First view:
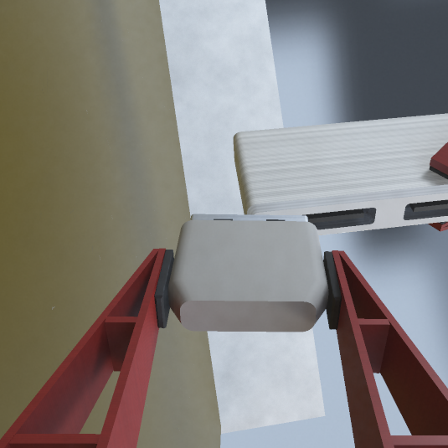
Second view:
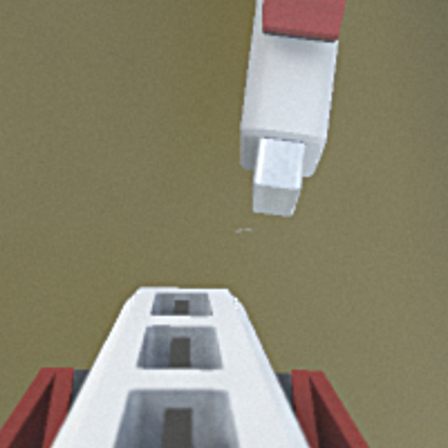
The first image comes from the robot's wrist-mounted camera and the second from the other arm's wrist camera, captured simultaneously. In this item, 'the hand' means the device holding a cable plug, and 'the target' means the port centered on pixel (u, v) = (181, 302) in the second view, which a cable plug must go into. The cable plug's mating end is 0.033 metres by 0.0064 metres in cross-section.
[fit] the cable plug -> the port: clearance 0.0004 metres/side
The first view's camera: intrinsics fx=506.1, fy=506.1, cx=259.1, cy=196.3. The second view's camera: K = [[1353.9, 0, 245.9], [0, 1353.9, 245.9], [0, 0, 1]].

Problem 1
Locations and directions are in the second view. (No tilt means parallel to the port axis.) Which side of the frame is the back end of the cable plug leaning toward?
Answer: Right

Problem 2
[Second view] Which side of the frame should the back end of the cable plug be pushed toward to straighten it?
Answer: Left

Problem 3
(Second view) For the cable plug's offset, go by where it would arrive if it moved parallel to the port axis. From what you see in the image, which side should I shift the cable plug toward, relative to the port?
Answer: The left

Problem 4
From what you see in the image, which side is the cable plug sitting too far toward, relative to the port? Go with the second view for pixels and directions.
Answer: The right

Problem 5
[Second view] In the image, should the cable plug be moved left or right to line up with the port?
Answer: Left

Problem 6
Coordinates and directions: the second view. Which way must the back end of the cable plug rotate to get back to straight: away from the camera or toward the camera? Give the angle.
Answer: Toward the camera, 7°

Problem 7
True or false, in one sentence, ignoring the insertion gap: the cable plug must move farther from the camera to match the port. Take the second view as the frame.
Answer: False, it must not move farther from the camera.

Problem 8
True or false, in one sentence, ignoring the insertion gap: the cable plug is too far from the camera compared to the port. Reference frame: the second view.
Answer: True, it is too far from the camera.

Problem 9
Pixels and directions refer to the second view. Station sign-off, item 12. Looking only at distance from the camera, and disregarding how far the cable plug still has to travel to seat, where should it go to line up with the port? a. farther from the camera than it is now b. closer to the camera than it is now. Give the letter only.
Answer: b
